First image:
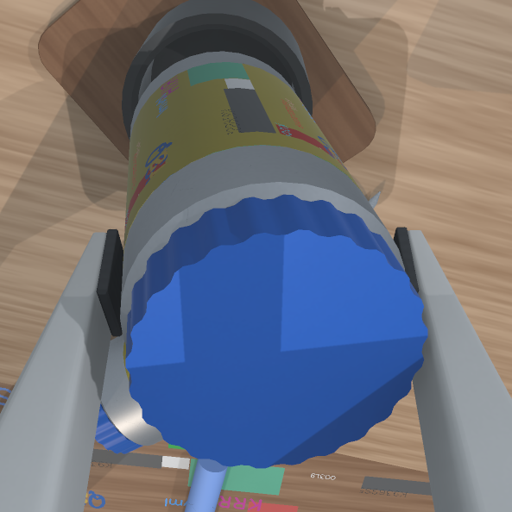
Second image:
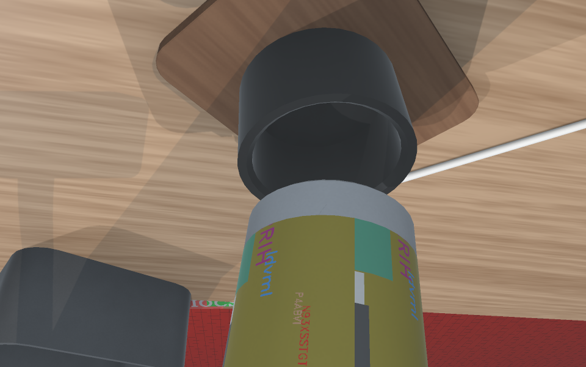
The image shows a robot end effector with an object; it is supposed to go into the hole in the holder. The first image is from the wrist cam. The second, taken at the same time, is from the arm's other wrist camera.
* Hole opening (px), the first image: (217, 112)
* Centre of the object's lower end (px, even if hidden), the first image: (218, 138)
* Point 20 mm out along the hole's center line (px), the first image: (213, 133)
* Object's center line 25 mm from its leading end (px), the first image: (227, 171)
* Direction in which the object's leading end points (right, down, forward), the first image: [-0.13, -0.50, 0.85]
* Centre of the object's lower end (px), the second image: (330, 227)
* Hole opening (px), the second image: (327, 163)
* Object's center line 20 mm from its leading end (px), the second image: (327, 283)
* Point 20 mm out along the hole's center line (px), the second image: (333, 207)
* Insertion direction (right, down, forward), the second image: [-0.05, -0.76, 0.64]
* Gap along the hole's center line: 2.7 cm
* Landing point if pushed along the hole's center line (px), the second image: (321, 165)
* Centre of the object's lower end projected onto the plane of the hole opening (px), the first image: (222, 110)

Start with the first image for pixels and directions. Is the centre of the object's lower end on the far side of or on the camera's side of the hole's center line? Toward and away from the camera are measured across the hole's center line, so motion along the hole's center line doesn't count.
Camera's side

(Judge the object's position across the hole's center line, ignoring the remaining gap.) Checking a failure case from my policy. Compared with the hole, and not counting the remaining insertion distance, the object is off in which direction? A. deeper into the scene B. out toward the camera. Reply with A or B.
B

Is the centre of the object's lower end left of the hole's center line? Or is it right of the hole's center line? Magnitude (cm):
0.2 cm right

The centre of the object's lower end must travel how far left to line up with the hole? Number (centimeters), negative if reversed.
0.2

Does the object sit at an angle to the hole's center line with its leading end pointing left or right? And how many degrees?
8 degrees left
